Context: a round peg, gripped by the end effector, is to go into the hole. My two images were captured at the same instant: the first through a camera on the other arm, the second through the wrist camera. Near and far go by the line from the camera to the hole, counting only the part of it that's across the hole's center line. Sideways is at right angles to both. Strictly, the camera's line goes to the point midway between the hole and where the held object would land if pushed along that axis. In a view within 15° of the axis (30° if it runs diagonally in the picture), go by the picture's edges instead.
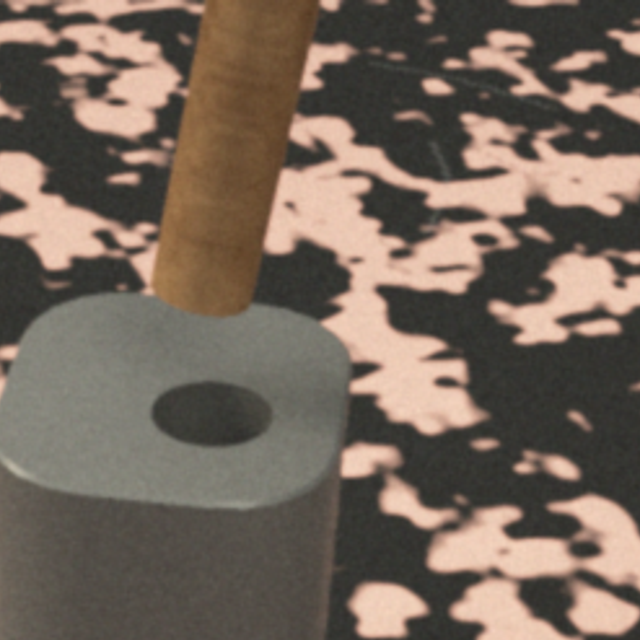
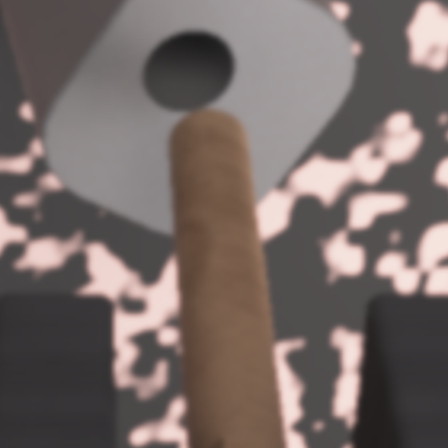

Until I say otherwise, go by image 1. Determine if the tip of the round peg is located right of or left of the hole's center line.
left

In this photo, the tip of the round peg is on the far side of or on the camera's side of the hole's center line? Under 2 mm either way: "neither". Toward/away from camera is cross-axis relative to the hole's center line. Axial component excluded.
far side

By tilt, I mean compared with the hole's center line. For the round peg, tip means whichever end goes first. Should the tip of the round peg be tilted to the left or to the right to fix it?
The tip should be tilted to the right.

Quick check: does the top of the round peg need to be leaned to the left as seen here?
Yes.

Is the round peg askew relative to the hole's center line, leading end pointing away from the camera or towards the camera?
towards

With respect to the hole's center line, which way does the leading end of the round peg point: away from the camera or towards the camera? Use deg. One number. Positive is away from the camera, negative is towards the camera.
-4
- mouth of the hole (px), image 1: (212, 413)
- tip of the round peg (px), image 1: (200, 292)
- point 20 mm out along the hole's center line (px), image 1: (224, 164)
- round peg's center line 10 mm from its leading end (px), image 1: (228, 162)
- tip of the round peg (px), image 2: (208, 143)
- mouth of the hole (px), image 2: (189, 71)
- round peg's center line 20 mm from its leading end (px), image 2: (219, 267)
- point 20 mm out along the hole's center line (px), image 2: (237, 183)
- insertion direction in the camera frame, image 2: [-0.18, -0.59, 0.78]
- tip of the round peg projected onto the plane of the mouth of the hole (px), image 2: (188, 96)
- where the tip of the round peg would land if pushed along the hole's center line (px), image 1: (196, 395)
